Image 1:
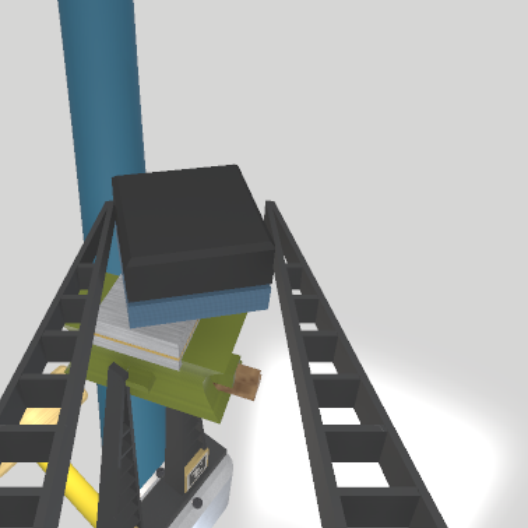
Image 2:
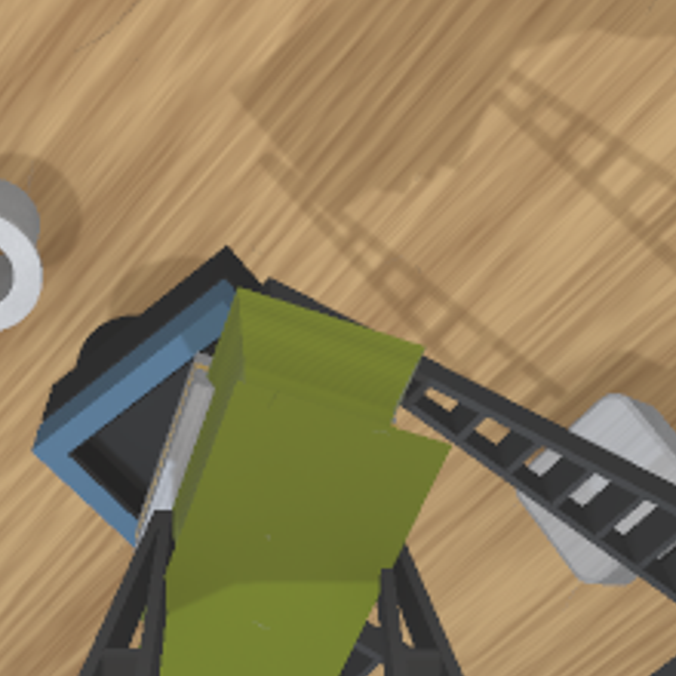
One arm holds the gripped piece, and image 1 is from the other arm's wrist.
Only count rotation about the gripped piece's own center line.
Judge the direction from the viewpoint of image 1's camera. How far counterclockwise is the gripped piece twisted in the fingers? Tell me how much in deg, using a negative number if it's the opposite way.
+18.7
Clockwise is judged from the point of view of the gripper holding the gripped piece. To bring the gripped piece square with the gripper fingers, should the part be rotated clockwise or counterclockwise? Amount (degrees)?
counterclockwise, 18.7°
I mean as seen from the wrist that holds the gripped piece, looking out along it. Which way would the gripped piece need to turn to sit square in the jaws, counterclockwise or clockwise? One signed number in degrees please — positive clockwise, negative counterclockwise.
-18.7
